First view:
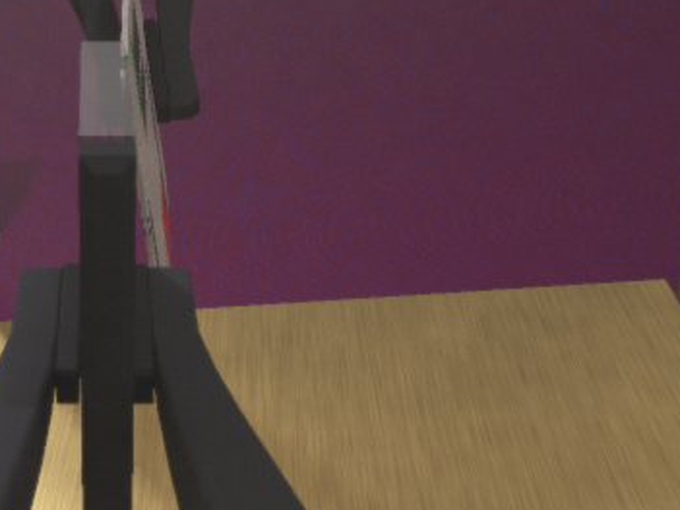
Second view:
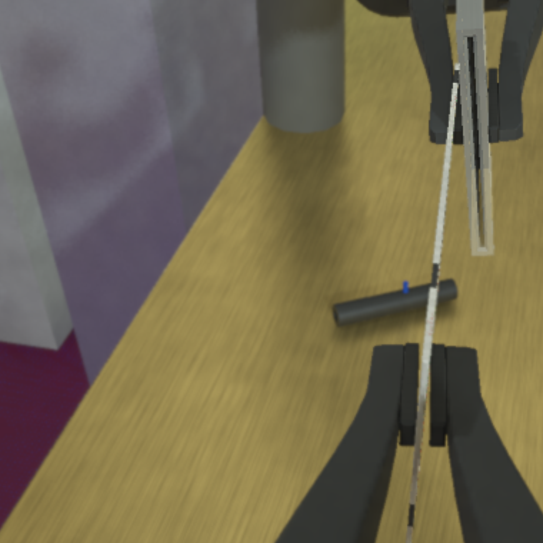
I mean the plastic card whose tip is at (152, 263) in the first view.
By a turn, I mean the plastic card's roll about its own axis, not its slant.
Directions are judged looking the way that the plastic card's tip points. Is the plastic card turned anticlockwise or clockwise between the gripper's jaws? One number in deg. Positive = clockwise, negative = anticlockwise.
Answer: 2.6
